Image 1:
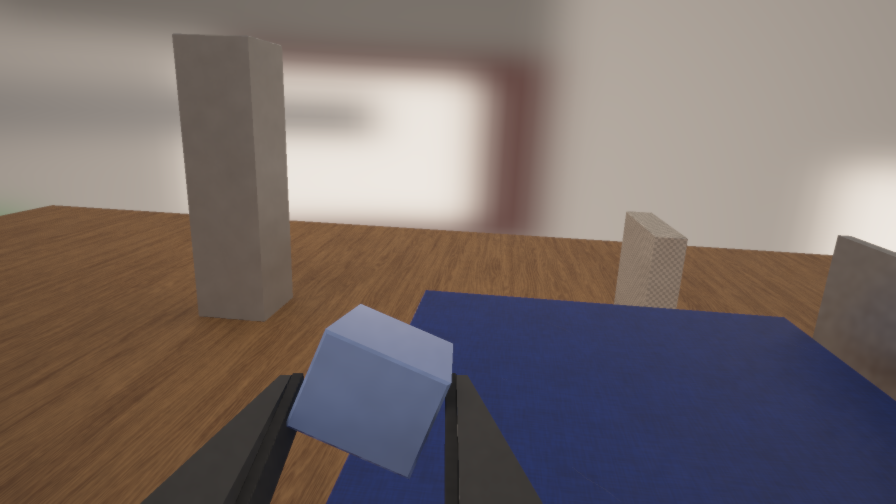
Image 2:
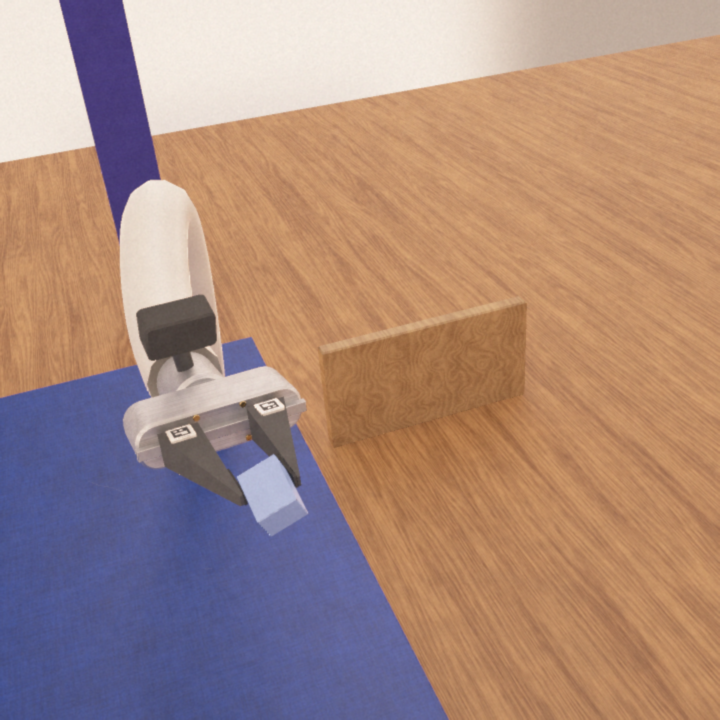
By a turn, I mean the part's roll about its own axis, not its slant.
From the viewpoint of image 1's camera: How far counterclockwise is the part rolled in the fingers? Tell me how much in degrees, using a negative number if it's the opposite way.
-23

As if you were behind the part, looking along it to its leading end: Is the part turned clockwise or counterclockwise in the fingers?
clockwise

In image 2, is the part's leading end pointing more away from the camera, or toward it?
toward

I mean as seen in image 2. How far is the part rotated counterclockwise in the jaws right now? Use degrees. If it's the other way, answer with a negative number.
23
